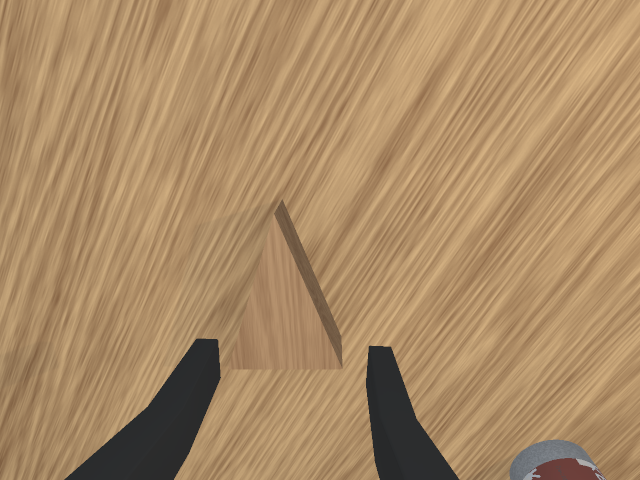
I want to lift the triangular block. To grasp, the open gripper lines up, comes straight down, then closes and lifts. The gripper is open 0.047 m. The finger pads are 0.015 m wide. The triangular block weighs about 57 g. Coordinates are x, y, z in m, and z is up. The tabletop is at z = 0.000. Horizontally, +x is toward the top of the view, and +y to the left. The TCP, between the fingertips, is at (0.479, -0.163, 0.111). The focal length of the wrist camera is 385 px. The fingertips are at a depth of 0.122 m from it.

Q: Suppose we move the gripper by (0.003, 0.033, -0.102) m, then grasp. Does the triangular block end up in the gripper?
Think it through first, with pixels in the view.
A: Open fingertips: (212, 244) and (294, 247)
Their height above the table: 0.008 m
Way in: a finger hits the triangular block at (290, 250).
Answer: No.
